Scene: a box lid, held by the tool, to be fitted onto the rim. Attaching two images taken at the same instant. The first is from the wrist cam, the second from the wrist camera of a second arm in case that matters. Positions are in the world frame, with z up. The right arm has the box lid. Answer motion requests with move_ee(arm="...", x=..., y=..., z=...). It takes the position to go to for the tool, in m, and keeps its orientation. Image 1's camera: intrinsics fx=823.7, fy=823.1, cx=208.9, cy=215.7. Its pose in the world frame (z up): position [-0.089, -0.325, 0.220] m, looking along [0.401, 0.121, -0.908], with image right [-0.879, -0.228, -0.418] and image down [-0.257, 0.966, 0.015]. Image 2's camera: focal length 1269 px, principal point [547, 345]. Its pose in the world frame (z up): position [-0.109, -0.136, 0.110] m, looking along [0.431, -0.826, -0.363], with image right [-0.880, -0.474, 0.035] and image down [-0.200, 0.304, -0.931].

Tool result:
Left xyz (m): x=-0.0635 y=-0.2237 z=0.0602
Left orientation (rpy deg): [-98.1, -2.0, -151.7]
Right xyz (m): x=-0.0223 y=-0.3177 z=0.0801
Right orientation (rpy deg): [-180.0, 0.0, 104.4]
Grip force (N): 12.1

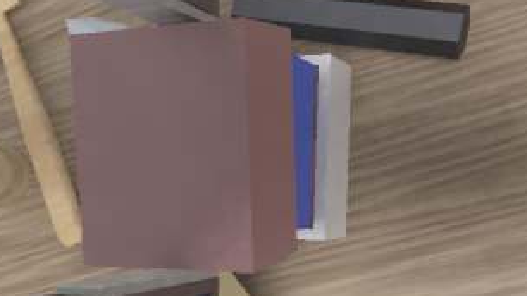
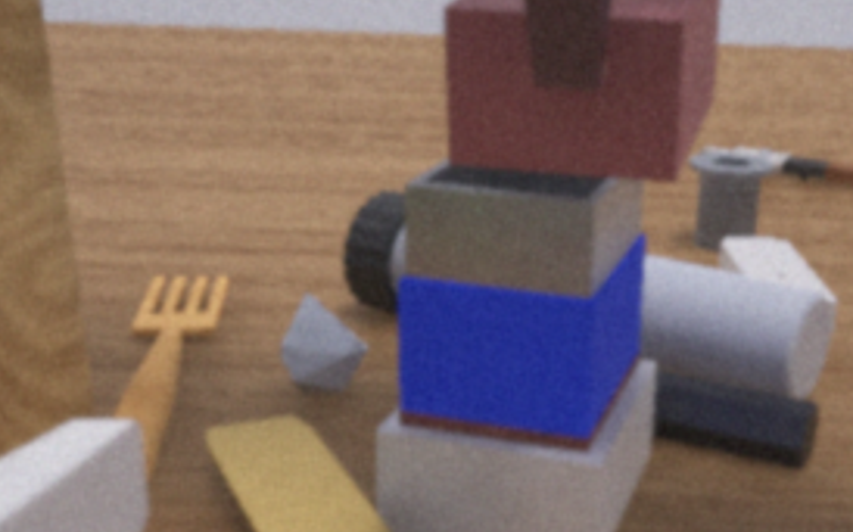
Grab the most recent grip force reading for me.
12.1 N
